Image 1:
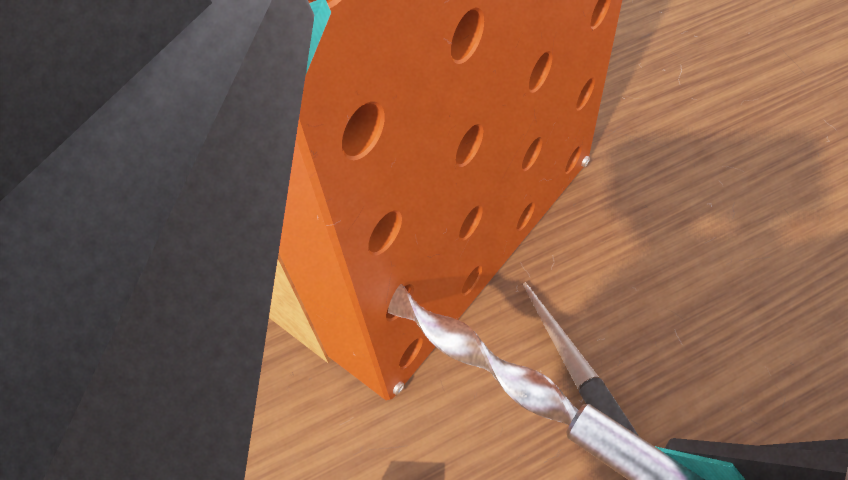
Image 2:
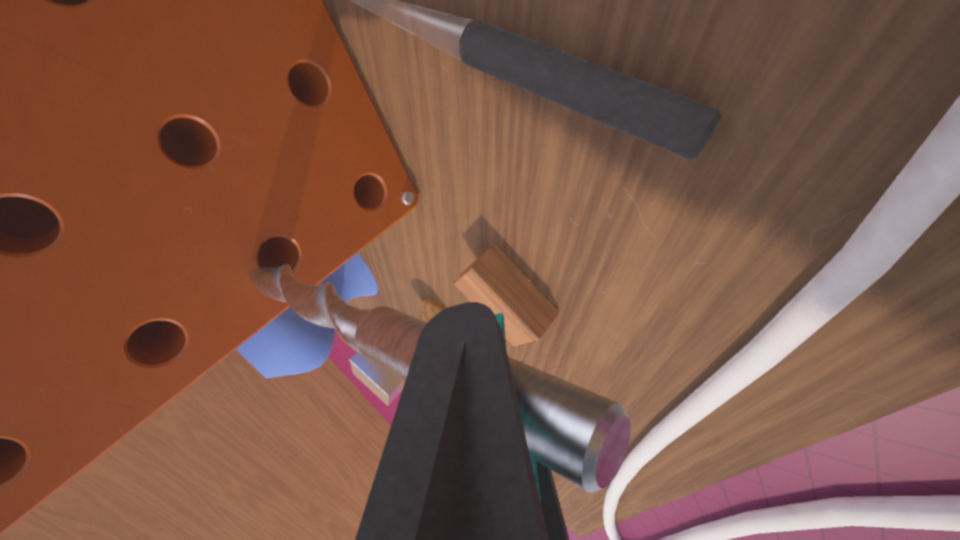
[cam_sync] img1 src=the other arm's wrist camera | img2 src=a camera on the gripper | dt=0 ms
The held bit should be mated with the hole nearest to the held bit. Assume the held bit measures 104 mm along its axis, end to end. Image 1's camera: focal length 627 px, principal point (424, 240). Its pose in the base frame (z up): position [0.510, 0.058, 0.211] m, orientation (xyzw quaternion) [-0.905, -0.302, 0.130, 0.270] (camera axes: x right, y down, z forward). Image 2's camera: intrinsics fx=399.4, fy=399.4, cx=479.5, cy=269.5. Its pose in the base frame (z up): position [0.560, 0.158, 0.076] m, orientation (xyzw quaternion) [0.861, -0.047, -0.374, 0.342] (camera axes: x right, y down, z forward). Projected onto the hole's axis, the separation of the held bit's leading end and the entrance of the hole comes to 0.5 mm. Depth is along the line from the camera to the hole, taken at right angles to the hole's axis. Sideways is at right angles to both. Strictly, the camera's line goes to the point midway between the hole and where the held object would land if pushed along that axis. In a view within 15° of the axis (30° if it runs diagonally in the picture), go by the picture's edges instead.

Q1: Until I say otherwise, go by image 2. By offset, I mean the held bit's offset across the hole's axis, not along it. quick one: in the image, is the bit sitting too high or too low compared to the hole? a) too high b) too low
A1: b

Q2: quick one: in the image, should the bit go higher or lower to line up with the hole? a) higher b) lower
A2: a

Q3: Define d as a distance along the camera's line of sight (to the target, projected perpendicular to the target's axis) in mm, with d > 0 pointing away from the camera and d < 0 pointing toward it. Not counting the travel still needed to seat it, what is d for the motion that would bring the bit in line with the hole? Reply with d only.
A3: 0.8

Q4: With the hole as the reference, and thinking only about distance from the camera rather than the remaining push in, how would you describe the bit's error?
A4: Closer to the camera than the target
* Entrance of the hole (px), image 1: (400, 302)
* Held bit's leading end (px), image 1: (395, 298)
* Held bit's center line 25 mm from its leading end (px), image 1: (468, 347)
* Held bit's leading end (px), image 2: (267, 274)
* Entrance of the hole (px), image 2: (279, 256)
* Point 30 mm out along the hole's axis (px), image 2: (328, 275)
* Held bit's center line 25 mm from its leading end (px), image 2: (304, 293)
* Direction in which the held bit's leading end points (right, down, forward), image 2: [-0.72, -0.17, 0.68]
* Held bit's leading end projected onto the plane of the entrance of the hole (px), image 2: (266, 274)
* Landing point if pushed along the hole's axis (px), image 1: (393, 297)
